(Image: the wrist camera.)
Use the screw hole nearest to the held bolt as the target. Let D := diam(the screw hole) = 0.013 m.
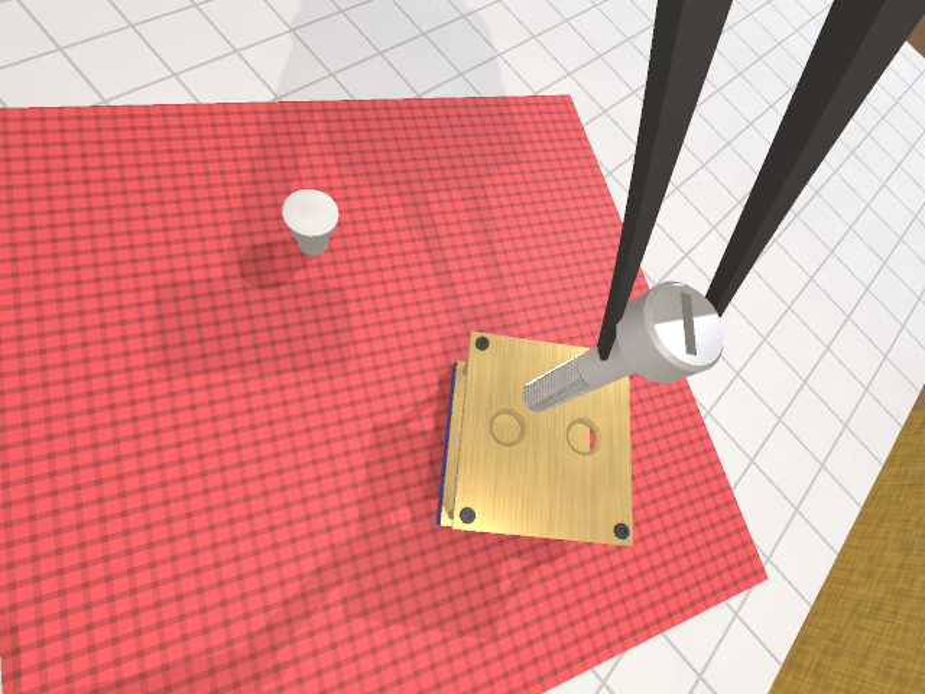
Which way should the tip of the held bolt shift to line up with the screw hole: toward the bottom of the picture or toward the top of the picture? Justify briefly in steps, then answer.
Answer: Tip at (535, 397), screw hole at (507, 427)
Gap along the axis ≈ 32.1 mm
Pushed straight in, it lands at (514, 413)
Its miss has a component of 14.2 px toward the top of the picture
Scale that way ≈ 2.28 px/mm
Offset = 14.2 / 2.28 = 6.2 mm
=> Down
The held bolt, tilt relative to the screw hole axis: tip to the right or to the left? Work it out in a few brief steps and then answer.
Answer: Tip at (535, 397)
50 mm back along its center line: (617, 357)
If it were straight, that would be at (588, 357)
The difference has a component of 30.4 px to the right
At about 3.38 px/mm, that's 30.4 / 3.38 = 9.0 mm
Its back end leans asin(9.0 / 50) = 10° that way, so its tip points to the left
=> Left
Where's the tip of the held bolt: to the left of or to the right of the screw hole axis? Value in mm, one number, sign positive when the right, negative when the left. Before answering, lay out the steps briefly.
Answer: Tip at (535, 397), screw hole at (507, 427)
Gap along the axis ≈ 32.1 mm
Pushed straight in, it lands at (514, 413)
Its miss has a component of 7.0 px to the right
Scale that way ≈ 2.22 px/mm
Offset = 7.0 / 2.22 = 3.2 mm
=> 3.2
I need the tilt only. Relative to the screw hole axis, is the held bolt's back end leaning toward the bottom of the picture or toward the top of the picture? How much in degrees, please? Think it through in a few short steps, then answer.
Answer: Tip at (535, 397)
50 mm back along its center line: (617, 357)
If it were straight, that would be at (588, 357)
The difference has a component of 1.7 px toward the top of the picture
At about 3.42 px/mm, that's 1.7 / 3.42 = 0.5 mm
Its back end leans asin(0.5 / 50) = 1° that way, so its tip points toward the bottom of the picture
=> Up, 1°
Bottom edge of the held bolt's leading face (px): (536, 412)
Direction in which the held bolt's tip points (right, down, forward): [-0.32, 0.32, 0.89]
